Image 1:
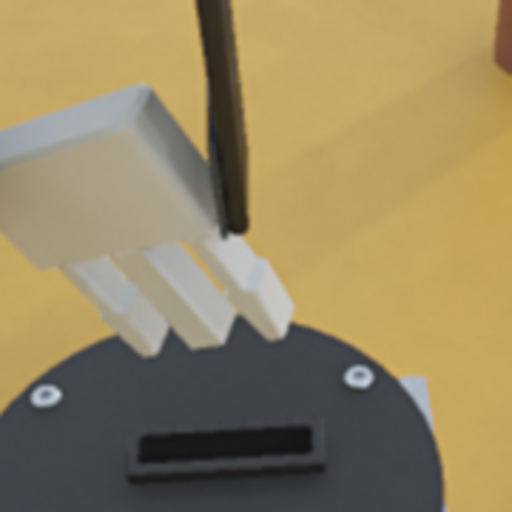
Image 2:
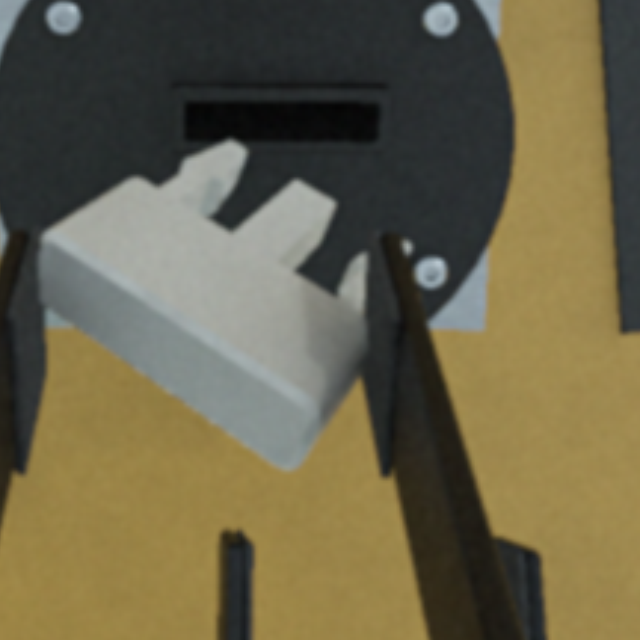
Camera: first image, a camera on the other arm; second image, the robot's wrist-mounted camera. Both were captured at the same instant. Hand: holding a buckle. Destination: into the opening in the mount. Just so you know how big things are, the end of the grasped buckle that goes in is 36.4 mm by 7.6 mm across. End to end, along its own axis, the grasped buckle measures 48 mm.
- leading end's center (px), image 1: (215, 331)
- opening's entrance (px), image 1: (225, 444)
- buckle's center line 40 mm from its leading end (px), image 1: (74, 171)
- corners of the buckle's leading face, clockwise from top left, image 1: (155, 326), (295, 304), (282, 338), (141, 356)
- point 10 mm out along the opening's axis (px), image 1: (220, 413)
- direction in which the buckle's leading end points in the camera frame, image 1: [0.48, 0.58, 0.65]
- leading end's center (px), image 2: (308, 210)
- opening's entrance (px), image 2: (281, 121)
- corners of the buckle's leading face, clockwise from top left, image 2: (229, 139), (411, 244), (393, 285), (213, 178)
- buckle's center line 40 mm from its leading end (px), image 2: (191, 319)
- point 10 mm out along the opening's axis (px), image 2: (285, 140)
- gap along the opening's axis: 35.3 mm
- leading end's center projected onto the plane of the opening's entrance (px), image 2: (291, 134)
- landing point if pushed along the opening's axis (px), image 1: (234, 452)
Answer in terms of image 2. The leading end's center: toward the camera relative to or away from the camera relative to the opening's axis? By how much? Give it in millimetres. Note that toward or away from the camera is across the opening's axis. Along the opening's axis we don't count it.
away, 2.9 mm
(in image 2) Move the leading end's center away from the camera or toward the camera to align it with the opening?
toward
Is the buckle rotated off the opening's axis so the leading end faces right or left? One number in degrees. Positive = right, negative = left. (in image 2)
+26
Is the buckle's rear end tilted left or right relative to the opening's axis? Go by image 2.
left
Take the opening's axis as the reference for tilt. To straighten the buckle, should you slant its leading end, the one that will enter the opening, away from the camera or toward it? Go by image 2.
toward
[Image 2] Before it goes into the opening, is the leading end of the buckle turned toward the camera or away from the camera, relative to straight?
away
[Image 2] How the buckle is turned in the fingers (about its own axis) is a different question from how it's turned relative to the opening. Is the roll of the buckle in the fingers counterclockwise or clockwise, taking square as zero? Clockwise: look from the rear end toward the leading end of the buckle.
clockwise
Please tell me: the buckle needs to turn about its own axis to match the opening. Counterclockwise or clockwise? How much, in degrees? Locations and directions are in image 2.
counterclockwise, 21 degrees
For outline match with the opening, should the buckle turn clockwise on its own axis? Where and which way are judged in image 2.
no
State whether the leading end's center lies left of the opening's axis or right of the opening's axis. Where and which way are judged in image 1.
right
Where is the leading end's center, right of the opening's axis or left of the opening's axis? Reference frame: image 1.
right
